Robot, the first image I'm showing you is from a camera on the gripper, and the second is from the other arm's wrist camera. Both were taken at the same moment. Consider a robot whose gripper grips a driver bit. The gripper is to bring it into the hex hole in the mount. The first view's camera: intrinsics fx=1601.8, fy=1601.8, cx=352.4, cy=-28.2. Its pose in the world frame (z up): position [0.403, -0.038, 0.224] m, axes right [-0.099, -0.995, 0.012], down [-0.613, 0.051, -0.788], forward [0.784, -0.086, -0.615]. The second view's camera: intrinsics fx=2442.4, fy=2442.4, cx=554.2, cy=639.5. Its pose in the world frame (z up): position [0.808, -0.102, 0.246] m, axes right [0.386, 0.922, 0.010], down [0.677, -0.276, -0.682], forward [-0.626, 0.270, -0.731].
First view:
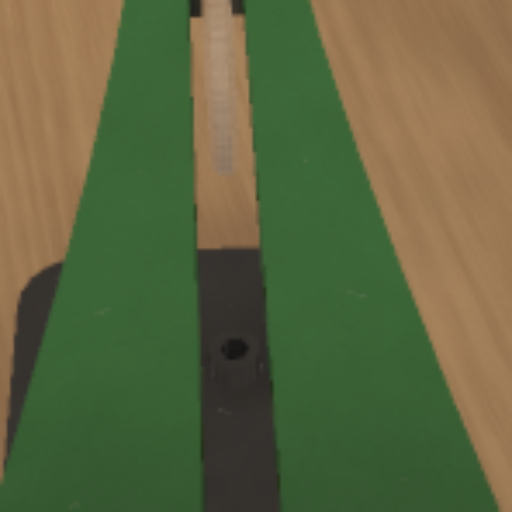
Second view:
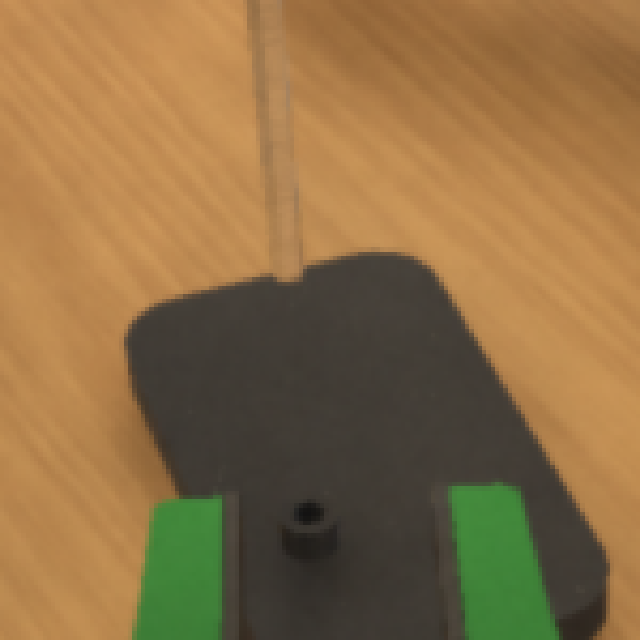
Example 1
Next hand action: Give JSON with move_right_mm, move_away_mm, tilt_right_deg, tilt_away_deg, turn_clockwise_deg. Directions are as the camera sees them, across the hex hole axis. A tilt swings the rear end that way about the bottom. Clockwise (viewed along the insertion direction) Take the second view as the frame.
{"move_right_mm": -0.1, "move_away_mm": 0.2, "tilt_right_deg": 0, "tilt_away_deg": 0, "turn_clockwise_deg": 0}
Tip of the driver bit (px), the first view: (225, 166)
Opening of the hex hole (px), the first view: (234, 348)
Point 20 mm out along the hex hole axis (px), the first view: (230, 266)
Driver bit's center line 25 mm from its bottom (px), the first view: (218, 38)
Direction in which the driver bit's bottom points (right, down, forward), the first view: [-0.01, 0.79, 0.62]
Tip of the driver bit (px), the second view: (288, 273)
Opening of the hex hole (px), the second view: (308, 513)
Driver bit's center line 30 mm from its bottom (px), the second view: (270, 67)
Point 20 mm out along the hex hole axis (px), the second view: (299, 403)
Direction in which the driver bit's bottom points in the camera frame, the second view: [-0.01, 0.68, 0.73]
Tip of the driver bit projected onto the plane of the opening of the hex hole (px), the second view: (309, 514)
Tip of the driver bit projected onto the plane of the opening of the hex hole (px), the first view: (234, 347)
